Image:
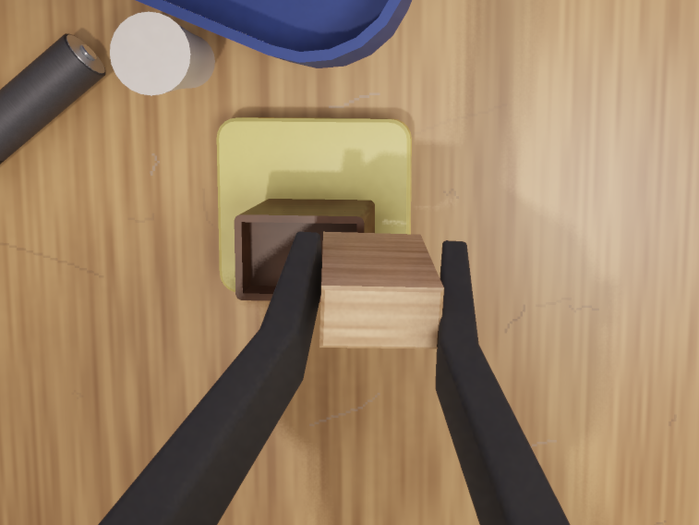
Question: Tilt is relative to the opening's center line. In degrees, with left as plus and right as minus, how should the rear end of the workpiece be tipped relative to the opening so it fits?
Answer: +8°
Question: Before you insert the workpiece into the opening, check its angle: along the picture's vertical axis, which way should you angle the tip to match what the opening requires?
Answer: Down
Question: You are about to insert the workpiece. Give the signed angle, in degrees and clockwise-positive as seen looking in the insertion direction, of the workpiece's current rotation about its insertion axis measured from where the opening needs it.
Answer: +3°
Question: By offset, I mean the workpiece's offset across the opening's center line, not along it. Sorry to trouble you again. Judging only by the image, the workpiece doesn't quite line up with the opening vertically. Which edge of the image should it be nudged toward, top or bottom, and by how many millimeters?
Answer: Bottom, 2 mm
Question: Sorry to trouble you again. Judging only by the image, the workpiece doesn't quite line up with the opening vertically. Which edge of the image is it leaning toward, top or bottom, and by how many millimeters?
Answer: Top, 2 mm
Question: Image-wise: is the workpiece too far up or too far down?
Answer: Too far up
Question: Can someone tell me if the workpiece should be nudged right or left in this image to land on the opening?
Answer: It should be nudged left.
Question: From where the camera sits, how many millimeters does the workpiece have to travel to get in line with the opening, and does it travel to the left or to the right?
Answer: 17 mm, to the left
